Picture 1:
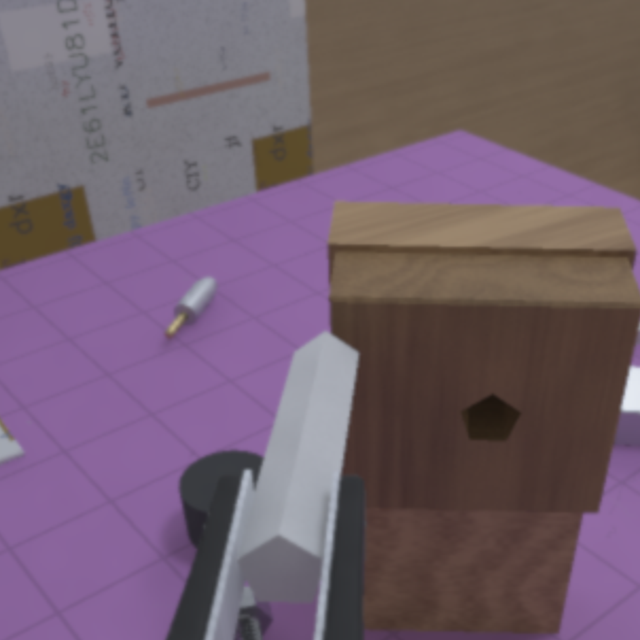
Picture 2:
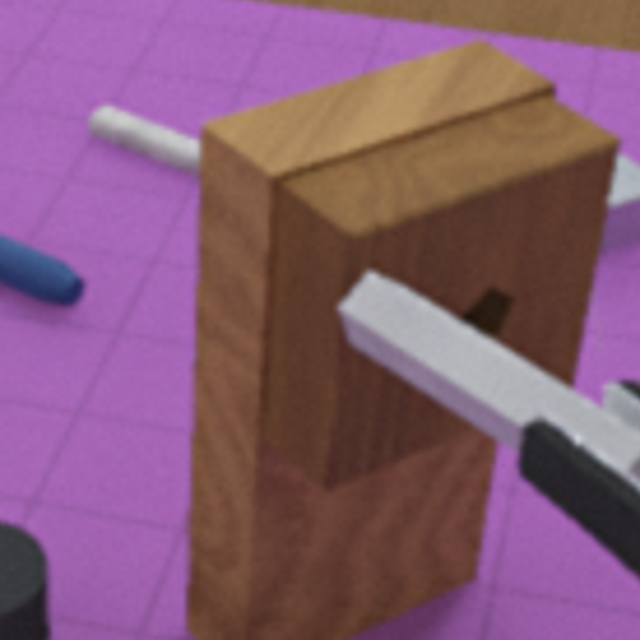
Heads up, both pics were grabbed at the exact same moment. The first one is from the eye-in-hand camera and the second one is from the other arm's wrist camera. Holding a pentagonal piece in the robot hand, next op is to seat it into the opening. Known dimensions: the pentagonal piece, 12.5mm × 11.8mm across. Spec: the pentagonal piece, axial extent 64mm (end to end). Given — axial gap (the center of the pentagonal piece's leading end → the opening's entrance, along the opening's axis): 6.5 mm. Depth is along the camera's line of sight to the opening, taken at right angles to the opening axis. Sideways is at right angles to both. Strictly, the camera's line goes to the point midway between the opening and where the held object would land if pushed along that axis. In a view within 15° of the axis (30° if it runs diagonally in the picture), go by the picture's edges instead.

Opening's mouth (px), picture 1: (490, 420)
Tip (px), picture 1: (327, 362)
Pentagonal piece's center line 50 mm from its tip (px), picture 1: (295, 512)
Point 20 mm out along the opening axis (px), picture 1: (496, 480)
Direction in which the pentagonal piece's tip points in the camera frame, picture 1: [0.03, -0.57, 0.82]
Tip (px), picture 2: (369, 307)
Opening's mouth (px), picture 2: (486, 317)
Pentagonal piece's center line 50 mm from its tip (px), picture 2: (578, 439)
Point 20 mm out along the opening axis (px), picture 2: (561, 373)
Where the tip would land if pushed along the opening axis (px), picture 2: (345, 288)
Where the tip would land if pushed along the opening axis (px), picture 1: (329, 344)

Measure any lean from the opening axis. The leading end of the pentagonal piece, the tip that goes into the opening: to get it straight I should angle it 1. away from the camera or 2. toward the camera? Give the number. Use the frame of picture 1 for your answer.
2

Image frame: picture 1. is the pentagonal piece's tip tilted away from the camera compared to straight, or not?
yes

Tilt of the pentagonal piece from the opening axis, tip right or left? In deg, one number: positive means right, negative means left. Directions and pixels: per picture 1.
1

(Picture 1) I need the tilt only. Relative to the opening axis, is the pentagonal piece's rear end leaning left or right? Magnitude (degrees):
Left, 1 degree

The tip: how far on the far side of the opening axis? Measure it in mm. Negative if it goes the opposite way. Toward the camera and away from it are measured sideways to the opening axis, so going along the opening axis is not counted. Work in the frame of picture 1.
-18.4

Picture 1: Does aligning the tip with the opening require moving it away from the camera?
Yes
